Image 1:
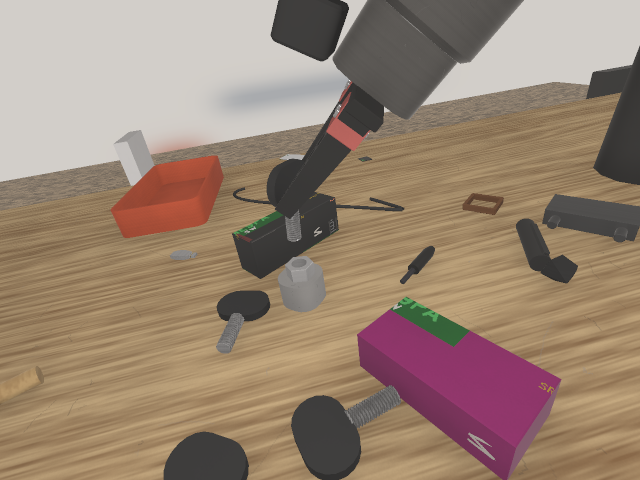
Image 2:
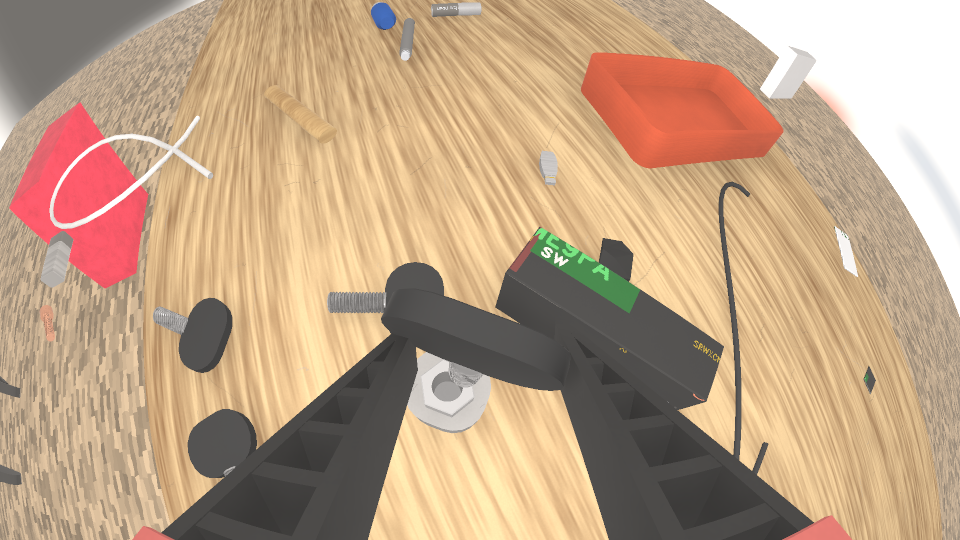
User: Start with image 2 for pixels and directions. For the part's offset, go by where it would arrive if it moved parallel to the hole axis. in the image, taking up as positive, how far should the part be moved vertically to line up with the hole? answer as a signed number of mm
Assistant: -2 mm

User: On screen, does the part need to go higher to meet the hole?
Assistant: No

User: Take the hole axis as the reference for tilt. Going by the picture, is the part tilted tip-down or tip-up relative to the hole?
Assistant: tip-up

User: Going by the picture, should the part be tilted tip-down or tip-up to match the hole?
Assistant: tip-down

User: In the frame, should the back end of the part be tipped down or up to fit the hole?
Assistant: up

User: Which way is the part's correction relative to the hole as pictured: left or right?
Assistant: Left

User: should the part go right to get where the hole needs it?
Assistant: no
